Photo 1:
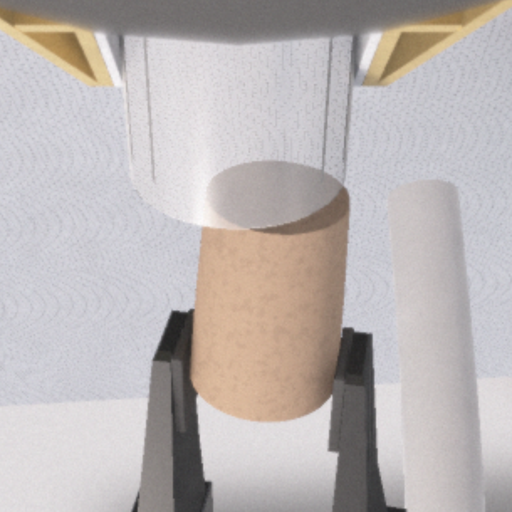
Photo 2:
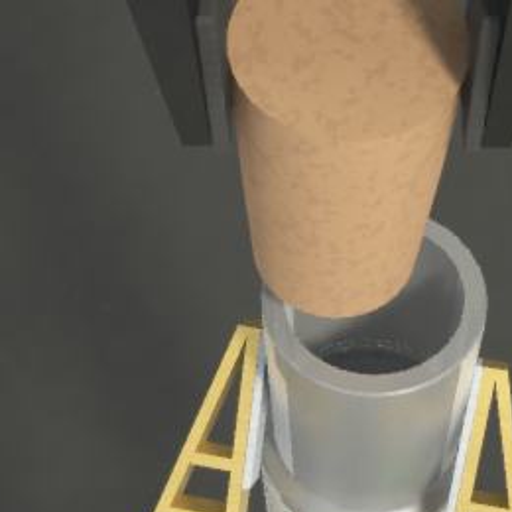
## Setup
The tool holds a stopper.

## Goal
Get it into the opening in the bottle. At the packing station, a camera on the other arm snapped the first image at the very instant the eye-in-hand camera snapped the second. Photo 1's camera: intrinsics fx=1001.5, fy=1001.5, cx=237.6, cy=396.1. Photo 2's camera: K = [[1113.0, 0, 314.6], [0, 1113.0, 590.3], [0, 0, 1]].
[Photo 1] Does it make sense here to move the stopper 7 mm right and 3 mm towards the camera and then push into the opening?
Not yet. That move goes the wrong way. Tilt the stopper's back end 3° right, pivoting on its leading end. Shift the stopper 7 mm left and 3 mm towards the camera. Then slide it straight in.
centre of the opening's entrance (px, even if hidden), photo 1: [238, 171]
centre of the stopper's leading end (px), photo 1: [278, 195]
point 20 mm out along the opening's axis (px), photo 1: [238, 273]
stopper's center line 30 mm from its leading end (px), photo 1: [266, 337]
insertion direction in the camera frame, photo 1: [0.00, -0.74, -0.68]
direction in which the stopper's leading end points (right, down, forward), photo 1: [0.05, -0.75, -0.66]
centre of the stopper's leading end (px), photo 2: [334, 247]
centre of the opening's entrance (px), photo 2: [374, 296]
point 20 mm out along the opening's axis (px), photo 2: [379, 207]
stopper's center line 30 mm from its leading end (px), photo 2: [345, 96]
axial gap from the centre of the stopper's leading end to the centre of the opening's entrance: 6 mm
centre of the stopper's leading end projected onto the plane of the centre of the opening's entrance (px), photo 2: [334, 273]
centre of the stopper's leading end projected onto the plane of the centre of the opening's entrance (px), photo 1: [279, 161]
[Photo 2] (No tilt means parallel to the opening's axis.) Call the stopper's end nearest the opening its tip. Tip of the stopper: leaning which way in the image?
Left
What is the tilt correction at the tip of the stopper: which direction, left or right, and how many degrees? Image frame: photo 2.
Right, 2°
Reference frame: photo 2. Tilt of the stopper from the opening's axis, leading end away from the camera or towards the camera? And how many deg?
away, 2°
